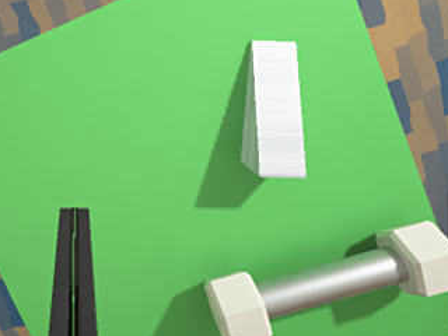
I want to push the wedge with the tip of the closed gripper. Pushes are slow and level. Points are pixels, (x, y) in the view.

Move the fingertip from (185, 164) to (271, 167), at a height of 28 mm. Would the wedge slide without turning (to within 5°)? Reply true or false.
false
